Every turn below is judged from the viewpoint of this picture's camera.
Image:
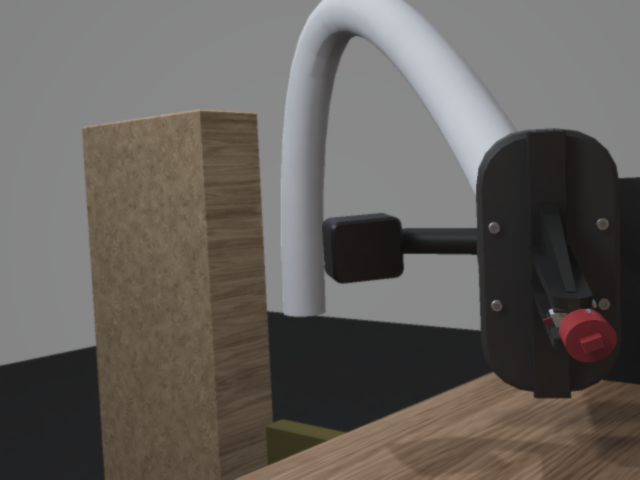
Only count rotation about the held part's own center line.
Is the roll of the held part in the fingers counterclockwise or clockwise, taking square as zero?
Counterclockwise

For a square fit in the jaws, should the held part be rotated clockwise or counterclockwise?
Clockwise

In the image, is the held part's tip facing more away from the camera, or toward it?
Toward
